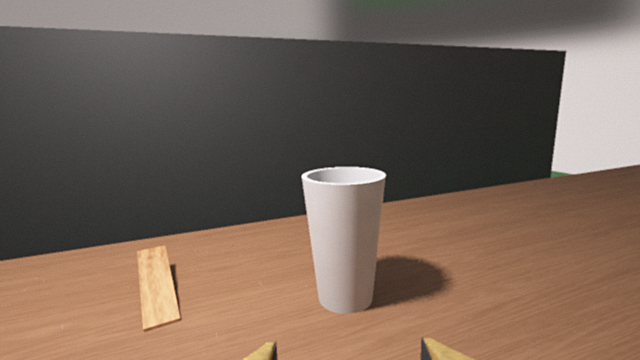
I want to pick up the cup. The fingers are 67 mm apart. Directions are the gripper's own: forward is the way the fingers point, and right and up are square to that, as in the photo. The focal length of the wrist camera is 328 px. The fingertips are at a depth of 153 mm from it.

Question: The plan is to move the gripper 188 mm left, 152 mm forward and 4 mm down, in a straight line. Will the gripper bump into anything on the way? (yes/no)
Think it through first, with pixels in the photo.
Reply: Path of the gripper's tip: (348, 352) to (132, 242)
Height above the table: 55 mm to 51 mm
Nothing is in the way.
Answer: no
